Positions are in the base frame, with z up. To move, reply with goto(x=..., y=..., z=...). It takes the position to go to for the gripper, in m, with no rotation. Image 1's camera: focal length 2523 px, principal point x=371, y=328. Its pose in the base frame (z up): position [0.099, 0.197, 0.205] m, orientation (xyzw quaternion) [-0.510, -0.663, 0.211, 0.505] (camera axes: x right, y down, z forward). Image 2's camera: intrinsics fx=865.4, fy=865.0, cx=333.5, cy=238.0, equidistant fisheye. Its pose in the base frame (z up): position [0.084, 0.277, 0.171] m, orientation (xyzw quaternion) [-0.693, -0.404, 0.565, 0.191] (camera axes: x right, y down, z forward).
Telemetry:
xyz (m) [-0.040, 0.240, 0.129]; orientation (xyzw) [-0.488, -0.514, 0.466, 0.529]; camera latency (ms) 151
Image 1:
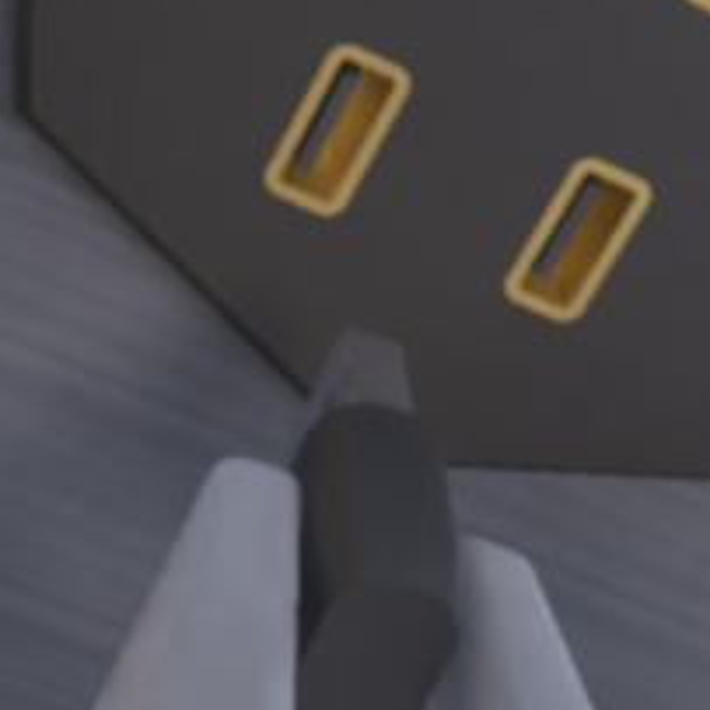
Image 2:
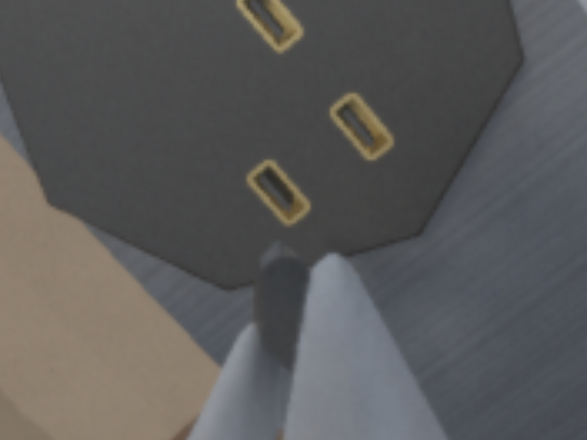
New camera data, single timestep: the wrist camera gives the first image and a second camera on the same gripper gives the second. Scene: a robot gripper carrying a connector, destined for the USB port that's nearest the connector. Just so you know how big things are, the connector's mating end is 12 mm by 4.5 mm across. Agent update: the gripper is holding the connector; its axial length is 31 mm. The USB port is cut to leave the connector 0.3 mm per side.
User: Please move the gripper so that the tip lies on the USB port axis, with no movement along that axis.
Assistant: goto(x=-0.040, y=0.238, z=0.133)
